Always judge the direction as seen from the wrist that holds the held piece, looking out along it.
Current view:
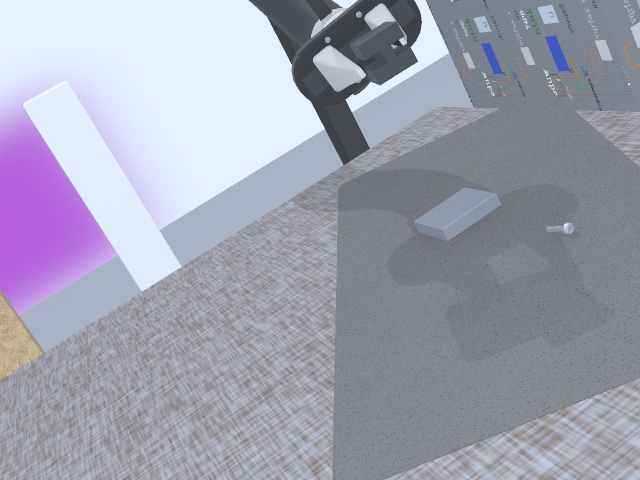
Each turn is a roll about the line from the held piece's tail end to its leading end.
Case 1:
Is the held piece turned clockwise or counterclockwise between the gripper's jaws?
counterclockwise
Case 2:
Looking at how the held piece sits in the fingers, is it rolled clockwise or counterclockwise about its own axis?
counterclockwise
